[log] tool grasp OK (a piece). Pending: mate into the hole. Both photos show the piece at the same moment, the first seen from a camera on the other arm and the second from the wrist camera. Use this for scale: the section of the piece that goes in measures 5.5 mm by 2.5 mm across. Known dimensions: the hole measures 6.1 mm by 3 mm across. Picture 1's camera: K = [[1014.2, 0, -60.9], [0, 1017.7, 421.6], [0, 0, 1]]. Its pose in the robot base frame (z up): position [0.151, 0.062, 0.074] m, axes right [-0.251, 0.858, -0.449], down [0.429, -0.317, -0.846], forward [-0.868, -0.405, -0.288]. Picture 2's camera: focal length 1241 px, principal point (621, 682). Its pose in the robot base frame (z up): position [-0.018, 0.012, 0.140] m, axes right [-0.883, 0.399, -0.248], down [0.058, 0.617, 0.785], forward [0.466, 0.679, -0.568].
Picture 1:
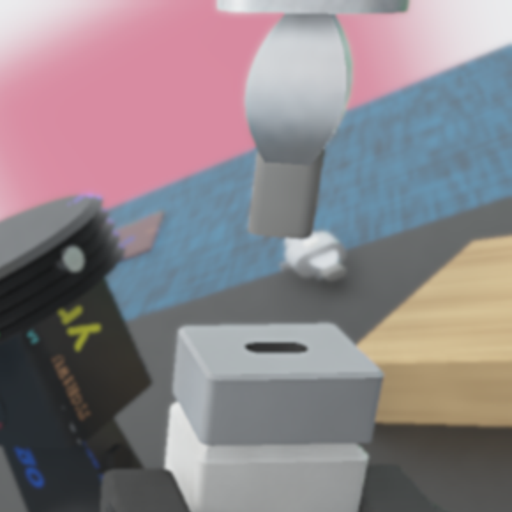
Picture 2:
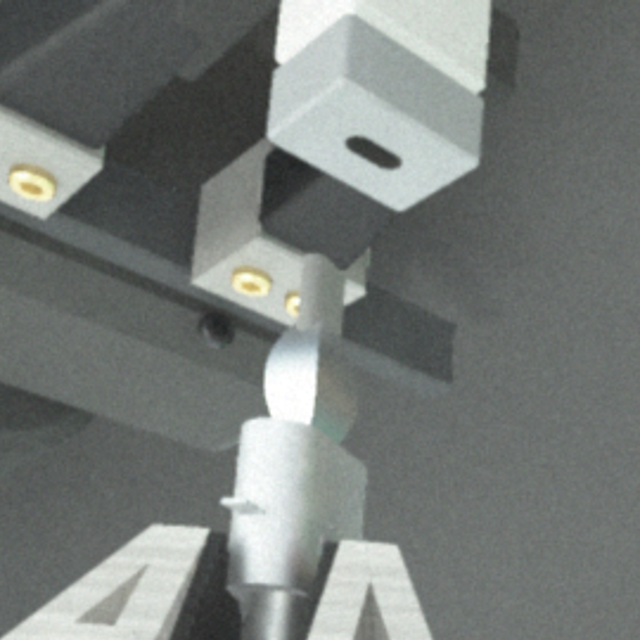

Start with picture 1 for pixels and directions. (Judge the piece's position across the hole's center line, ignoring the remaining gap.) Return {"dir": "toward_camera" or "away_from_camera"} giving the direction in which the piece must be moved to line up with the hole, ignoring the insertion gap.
{"dir": "away_from_camera"}
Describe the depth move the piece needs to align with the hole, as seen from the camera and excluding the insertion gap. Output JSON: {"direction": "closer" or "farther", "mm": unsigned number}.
{"direction": "farther", "mm": 3.6}
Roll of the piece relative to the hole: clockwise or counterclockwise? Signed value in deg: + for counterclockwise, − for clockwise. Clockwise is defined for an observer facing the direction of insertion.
-27
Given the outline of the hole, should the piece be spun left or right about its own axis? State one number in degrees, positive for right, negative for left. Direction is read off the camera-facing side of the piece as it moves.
27
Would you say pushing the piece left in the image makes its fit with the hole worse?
Yes
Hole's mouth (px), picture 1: (276, 347)
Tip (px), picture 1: (279, 234)
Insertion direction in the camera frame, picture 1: [0.01, 0.90, 0.44]
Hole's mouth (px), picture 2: (373, 153)
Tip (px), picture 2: (324, 267)
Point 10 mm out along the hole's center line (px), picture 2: (365, 247)
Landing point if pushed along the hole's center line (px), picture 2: (335, 154)
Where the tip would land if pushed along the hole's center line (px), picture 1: (262, 360)
